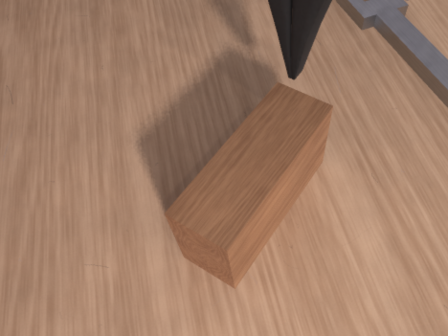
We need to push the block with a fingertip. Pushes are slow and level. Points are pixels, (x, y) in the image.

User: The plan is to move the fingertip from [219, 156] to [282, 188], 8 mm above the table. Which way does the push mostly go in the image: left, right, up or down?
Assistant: right

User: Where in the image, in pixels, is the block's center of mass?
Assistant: [256, 183]

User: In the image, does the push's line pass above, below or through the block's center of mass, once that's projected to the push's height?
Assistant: Above it

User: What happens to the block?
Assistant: It slides, and turns clockwise by about 35° (seen from above).
